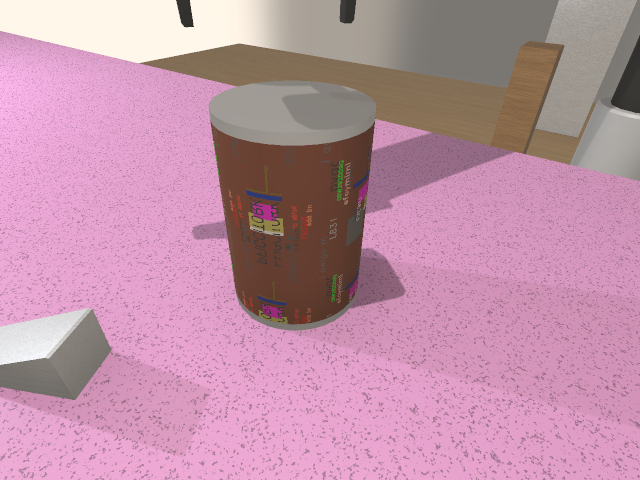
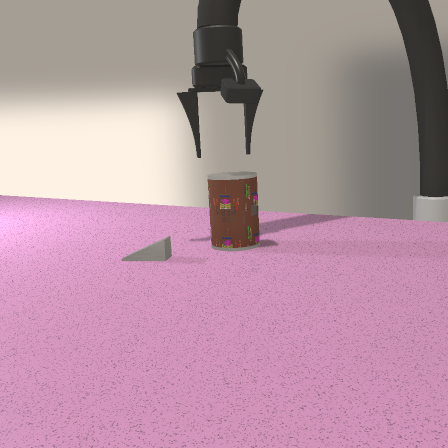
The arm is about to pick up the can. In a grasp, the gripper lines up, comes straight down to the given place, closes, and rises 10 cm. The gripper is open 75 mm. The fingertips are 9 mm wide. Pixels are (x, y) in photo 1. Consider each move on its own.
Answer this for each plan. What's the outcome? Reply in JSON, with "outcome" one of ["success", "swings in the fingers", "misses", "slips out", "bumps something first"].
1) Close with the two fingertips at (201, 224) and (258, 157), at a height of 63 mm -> {"outcome": "slips out"}
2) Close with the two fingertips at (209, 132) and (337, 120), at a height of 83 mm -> {"outcome": "misses"}
